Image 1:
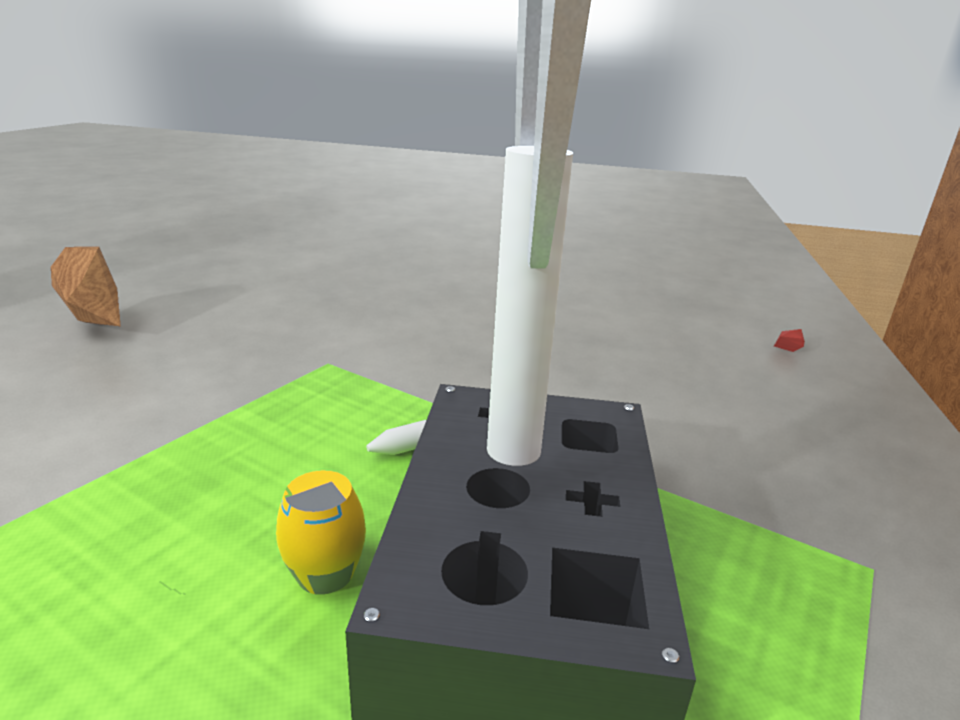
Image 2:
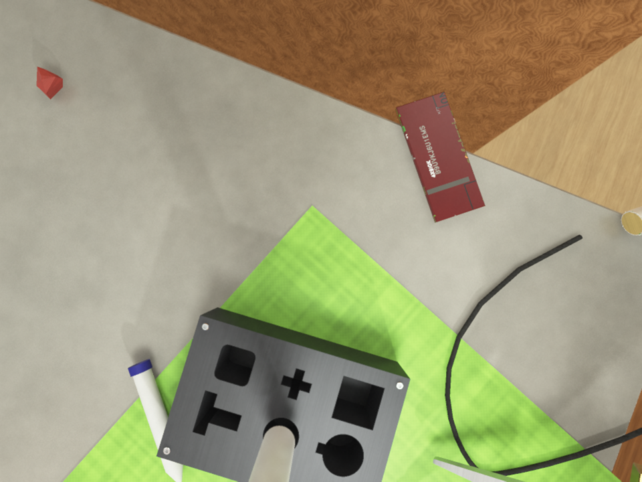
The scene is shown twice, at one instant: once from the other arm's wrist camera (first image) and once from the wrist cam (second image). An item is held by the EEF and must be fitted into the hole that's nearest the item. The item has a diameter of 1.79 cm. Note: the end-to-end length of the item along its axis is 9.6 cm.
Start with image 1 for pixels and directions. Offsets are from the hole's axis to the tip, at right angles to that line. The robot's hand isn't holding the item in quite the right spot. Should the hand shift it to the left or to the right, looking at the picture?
It should shift it to the left.
